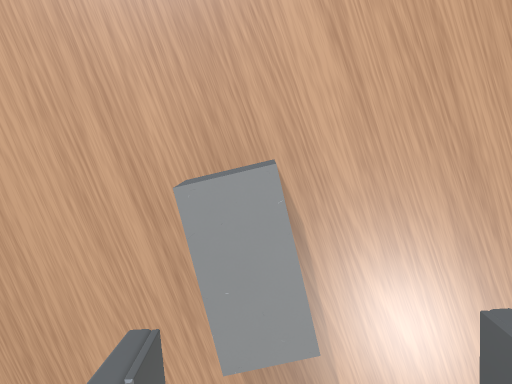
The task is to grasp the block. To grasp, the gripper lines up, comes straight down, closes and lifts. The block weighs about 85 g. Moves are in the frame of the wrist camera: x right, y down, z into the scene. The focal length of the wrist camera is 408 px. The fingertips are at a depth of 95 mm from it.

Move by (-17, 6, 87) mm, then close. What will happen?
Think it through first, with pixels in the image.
Open fingertips: (169, 298) and (333, 288)
Their height above the table: 13 mm
Way in: clear.
The fingers overlap it by 15 mm from their tips.
Width at the pads: 44 mm
Once gripped, the pads press on it about 5° from head-on.
Weight: about 85 g
Center of mass: (249, 263), 14 mm horizontally from the middle of where it's gripped
The pads can hold that.
Answer: It's held firmly, and lifts cleanly.

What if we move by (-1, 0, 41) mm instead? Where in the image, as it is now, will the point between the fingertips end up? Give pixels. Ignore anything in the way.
(298, 308)

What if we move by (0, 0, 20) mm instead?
(309, 330)

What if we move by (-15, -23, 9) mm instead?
(253, 255)

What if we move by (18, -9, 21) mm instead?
(373, 297)

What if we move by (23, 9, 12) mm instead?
(399, 376)

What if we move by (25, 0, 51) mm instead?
(366, 300)
